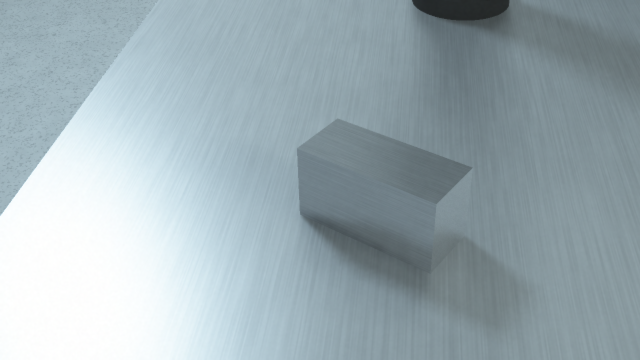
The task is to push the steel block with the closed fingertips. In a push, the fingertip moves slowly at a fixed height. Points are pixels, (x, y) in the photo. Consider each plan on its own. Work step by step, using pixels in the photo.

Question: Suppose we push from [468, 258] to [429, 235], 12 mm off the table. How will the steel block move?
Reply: Center of mass: [381, 192]
Looking along the push, its line passes 1 mm right of the center of mass.
That leaves almost no lever to turn it.
Answer: It slides along with almost no turn.

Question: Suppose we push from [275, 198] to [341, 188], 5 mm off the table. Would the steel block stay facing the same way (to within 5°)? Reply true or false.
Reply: Center of mass: [381, 192]
Looking along the push, its line passes 34 mm left of the center of mass.
Pushing on the left turns it clockwise.
Answer: false

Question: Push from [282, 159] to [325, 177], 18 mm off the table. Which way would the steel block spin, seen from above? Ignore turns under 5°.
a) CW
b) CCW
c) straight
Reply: Center of mass: [381, 192]
The line of the push goes through the center of mass.
That leaves almost no lever to turn it.
Answer: c

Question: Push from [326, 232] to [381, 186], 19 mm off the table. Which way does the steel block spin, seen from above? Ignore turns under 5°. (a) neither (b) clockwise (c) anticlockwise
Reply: Center of mass: [381, 192]
Looking along the push, its line passes 7 mm left of the center of mass.
Pushing on the left turns it clockwise.
Answer: b

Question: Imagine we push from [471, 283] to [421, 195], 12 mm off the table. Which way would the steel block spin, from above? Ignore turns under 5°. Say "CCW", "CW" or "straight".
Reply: Center of mass: [381, 192]
Looking along the push, its line passes 27 mm right of the center of mass.
Pushing on the right turns it counterclockwise.
Answer: CCW

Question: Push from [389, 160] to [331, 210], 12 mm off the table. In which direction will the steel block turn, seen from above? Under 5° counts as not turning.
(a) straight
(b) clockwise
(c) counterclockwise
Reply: Center of mass: [381, 192]
Looking along the push, its line passes 22 mm right of the center of mass.
Pushing on the right turns it counterclockwise.
Answer: c

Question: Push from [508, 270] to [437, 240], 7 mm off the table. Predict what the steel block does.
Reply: Center of mass: [381, 192]
The line of the push goes through the center of mass.
That leaves almost no lever to turn it.
Answer: It slides along with almost no turn.

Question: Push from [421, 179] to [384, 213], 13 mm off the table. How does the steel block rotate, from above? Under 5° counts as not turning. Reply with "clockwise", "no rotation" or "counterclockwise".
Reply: Center of mass: [381, 192]
Looking along the push, its line passes 5 mm left of the center of mass.
Pushing on the left turns it clockwise.
Answer: clockwise
